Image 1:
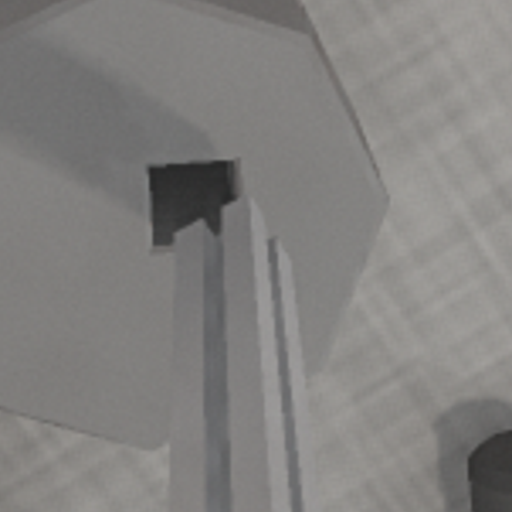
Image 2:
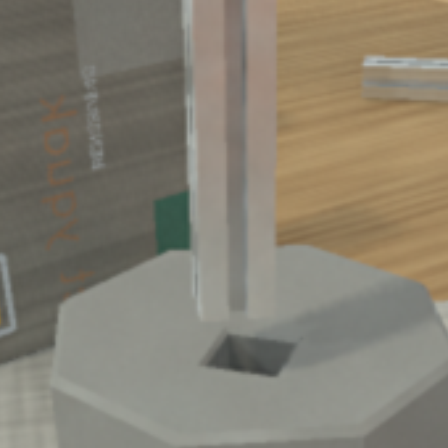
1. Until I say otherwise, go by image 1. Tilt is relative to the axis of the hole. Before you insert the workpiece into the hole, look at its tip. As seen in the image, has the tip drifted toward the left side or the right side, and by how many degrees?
The right side, 2.9 degrees
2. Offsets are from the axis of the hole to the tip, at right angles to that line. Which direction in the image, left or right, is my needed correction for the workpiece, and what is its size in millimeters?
Left, 4.0 mm
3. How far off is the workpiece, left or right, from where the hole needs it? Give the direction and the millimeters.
4.0 mm right
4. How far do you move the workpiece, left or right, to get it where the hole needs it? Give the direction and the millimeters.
4.0 mm left
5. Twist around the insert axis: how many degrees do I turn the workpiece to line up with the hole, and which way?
27.0°, clockwise
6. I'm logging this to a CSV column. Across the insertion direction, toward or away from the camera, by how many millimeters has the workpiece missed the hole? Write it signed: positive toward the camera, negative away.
-1.5
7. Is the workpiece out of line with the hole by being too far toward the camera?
No
